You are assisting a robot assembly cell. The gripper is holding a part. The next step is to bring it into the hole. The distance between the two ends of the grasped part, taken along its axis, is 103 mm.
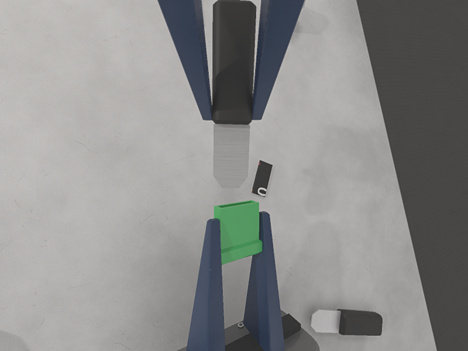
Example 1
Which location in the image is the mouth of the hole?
(237, 204)

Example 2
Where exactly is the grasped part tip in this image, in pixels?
(230, 188)

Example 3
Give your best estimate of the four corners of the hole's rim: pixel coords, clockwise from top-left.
(217, 206), (250, 200), (255, 202), (221, 207)

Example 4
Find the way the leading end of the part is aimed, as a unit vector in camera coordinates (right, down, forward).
[-0.03, 0.98, 0.19]

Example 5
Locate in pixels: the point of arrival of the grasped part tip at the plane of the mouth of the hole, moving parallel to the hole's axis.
(230, 202)

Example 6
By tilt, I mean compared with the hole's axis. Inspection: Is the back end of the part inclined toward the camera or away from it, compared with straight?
The back end is inclined 4° toward the camera.

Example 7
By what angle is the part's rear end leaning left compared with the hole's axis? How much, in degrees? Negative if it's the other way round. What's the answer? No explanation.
-2

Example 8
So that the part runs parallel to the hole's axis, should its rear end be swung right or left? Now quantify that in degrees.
Left, 2 deg

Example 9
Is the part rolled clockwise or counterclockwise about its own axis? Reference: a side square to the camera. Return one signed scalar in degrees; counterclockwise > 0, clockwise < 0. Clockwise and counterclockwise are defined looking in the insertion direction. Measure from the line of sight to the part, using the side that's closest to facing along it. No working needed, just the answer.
1

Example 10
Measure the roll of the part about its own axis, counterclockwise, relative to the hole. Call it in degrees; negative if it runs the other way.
-30

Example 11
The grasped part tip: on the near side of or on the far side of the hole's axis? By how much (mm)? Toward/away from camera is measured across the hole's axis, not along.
Unclear from this view: somewhere between 5.0 mm to the near side and 6.0 mm to the far side. I'd look again from closer, or from another side.
